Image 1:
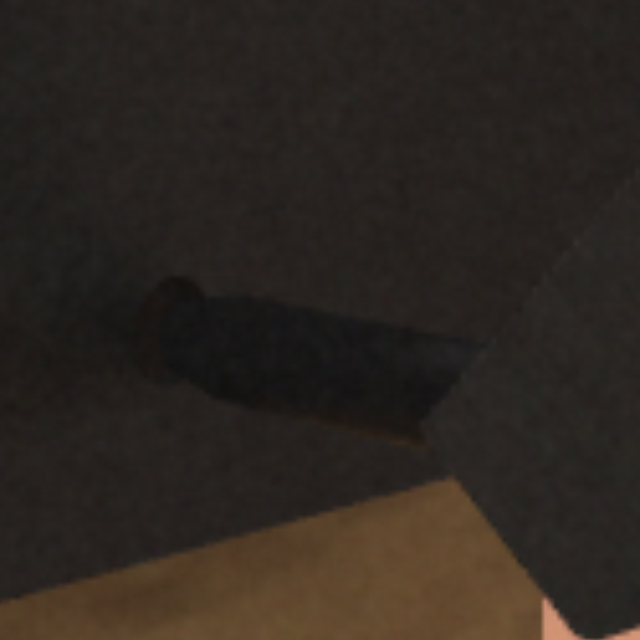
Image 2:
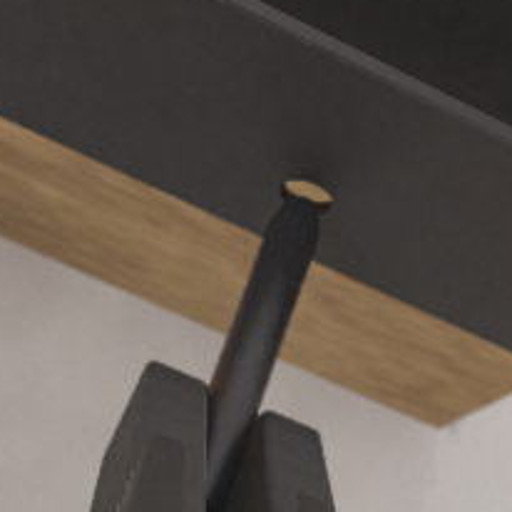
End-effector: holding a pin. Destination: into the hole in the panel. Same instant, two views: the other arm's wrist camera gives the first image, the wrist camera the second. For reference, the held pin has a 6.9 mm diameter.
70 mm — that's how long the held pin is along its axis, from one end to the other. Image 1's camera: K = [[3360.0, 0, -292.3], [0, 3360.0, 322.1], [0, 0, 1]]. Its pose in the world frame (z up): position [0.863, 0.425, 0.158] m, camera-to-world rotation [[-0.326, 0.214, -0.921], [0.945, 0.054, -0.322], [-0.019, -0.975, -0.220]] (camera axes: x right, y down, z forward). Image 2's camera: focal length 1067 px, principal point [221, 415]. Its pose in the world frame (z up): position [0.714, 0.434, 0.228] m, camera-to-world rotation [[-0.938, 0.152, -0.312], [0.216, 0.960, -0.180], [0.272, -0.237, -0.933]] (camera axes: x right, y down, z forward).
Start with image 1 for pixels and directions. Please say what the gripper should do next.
It's lined up and straight, so guide it straight in.
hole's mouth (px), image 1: [171, 332]
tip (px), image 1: [184, 337]
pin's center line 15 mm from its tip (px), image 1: [367, 378]
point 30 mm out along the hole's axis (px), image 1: [554, 417]
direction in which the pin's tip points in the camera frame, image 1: [-0.62, -0.16, 0.77]
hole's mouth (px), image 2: [305, 197]
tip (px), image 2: [302, 205]
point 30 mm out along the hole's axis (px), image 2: [231, 403]
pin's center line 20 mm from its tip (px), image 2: [254, 340]
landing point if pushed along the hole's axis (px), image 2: [305, 198]
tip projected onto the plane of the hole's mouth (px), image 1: [171, 334]
